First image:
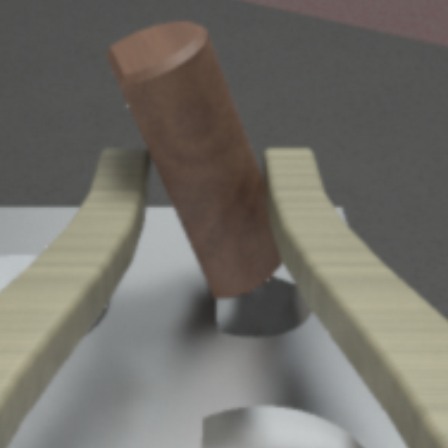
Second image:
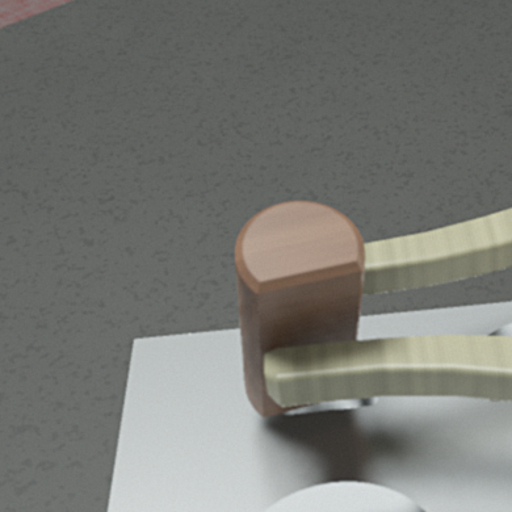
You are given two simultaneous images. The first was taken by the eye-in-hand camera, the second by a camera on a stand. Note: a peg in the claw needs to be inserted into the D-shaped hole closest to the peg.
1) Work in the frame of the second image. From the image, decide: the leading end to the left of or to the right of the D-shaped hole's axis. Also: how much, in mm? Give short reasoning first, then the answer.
Leading end at (299, 383), D-shaped hole at (327, 388)
Gap along the axis ≈ 4.4 mm
Pushed straight in, it lands at (301, 401)
Its miss has a component of 27.5 px to the left
Scale that way ≈ 5.51 px/mm
Offset = 27.5 / 5.51 = 5.0 mm
=> Left, 5.0 mm
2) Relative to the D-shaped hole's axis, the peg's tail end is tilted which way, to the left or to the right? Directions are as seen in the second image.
Right
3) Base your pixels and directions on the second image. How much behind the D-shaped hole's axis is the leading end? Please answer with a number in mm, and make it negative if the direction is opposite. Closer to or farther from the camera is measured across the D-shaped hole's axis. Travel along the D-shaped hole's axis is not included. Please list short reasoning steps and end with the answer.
The second image: leading end at (299, 383), D-shaped hole at (327, 388)
The first image: leading end at (235, 266), D-shaped hole at (252, 303)
Let g be the gap along the axis, d the offset away from the second image's camera, and s the offset to the right in the second image
s ≈ -5.0 mm
In the second image it looks 1.6 mm out along the axis: 0.74 g + 0.67 d + 0.01 s = 1.6
In the first image it looks -3.0 mm across the axis (right is positive): 0.99 d + 0.12 s = -3.0
Solving: g = 4.4 mm, d = -2.4 mm
=> -2.4
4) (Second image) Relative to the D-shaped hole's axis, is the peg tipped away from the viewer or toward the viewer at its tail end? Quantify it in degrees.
Toward, 20°
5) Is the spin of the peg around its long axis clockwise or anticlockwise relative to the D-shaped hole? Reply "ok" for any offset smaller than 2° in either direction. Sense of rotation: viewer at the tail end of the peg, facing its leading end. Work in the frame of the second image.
Anticlockwise
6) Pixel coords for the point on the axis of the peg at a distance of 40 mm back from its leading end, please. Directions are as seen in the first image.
(148, 58)
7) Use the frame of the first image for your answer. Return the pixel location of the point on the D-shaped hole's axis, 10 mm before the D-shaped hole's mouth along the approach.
(253, 250)
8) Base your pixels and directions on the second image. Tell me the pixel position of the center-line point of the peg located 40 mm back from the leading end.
(300, 254)
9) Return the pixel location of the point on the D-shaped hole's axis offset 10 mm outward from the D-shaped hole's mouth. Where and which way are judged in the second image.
(322, 346)
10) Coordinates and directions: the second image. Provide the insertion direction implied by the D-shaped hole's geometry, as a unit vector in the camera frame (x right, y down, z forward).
[0.04, 0.79, 0.61]
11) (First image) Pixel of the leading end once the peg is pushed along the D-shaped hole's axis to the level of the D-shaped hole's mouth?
(235, 288)
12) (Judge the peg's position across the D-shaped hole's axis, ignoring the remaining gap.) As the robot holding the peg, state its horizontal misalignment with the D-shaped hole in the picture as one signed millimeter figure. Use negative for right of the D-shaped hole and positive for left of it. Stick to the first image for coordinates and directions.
+2.9 mm
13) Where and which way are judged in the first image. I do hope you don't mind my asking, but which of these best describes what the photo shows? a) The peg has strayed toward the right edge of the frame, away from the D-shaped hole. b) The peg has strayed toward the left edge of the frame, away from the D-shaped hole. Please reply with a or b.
b
